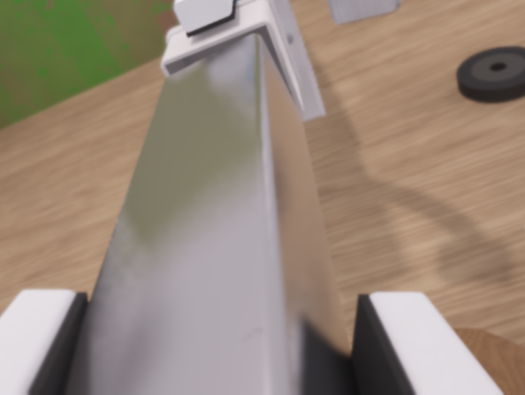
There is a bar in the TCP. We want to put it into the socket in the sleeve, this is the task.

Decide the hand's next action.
Turn the bar 5° clockwise, as seen from its tail end. Then push it straight in.
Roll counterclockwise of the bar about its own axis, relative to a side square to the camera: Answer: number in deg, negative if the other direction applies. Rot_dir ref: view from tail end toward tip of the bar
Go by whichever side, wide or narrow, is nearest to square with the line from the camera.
30
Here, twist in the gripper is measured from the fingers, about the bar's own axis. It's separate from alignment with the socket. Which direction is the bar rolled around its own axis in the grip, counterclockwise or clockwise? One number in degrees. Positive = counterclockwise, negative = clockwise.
29
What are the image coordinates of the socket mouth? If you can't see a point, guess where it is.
[234, 92]
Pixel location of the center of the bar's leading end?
[234, 101]
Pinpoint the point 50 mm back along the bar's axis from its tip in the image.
[229, 215]
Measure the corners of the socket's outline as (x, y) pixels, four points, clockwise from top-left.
[164, 65], [265, 24], [300, 118], [208, 149]
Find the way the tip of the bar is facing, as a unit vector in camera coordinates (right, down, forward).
[0.04, -0.56, 0.83]
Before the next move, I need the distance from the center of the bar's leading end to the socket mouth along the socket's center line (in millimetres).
5.8 mm
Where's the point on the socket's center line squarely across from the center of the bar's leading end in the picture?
[234, 101]
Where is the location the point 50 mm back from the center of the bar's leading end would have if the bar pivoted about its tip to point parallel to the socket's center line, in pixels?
[229, 215]
